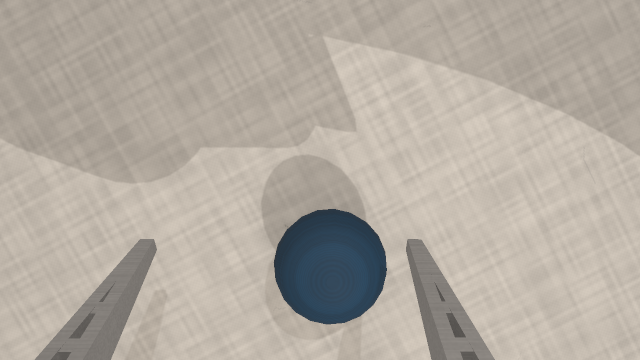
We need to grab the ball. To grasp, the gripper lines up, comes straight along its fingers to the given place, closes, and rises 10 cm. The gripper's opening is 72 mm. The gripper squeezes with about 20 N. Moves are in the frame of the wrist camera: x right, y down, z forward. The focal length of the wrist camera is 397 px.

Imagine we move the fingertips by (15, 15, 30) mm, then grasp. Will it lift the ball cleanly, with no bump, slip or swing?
Yes.

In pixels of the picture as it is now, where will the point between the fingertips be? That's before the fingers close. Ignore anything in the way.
(329, 273)

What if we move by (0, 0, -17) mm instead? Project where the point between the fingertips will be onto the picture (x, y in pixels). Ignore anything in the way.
(274, 256)

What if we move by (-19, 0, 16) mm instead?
(227, 236)

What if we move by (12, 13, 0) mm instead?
(322, 288)

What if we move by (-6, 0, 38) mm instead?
(274, 228)

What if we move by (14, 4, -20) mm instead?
(334, 274)

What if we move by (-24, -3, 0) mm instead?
(196, 232)

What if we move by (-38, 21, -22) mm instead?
(109, 350)

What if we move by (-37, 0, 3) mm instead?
(158, 242)
